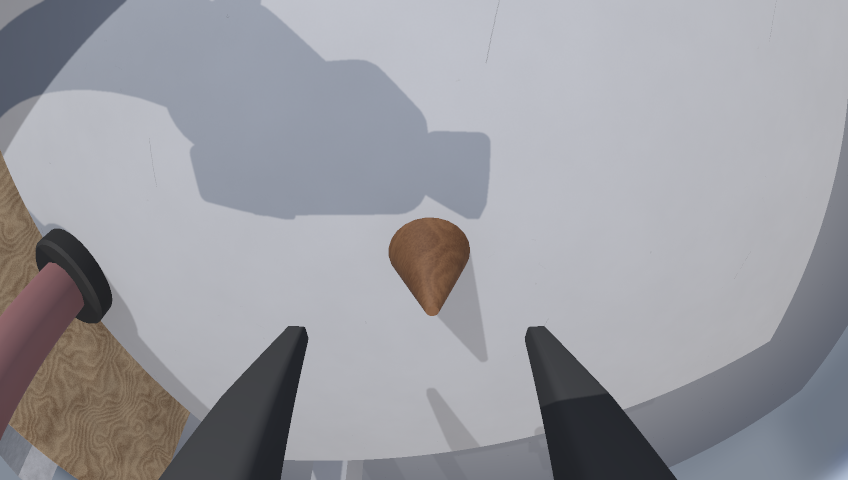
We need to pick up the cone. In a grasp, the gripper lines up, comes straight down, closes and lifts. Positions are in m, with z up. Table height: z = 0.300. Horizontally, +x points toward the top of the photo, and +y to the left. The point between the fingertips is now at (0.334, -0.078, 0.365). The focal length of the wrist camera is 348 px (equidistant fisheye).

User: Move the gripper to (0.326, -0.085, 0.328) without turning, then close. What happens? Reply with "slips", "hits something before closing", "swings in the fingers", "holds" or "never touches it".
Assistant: holds

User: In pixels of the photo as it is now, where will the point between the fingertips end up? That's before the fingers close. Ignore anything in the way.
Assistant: (430, 289)

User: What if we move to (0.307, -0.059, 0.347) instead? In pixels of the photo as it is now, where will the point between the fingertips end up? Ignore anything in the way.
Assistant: (376, 345)

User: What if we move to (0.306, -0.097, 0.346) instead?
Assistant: (456, 344)

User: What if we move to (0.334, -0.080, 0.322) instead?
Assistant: (420, 268)

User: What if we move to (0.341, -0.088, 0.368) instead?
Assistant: (445, 329)

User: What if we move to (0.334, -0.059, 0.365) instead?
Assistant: (366, 335)

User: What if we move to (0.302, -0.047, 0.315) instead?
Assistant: (361, 307)

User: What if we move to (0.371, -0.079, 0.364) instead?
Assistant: (419, 255)
